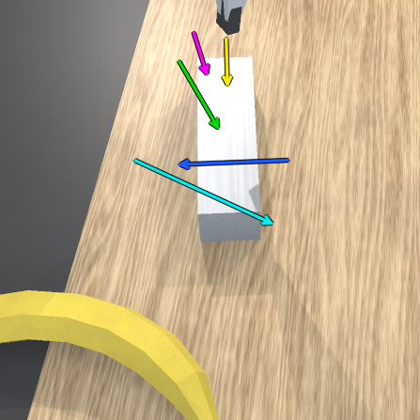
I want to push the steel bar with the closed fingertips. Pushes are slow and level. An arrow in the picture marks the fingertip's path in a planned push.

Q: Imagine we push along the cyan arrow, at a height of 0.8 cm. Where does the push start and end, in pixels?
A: From (135, 160) to (271, 223)

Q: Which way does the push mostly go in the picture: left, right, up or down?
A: right

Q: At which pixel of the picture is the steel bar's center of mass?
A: (227, 144)

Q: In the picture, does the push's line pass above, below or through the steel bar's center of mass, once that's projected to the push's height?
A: Below it

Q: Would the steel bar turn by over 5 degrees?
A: Yes.
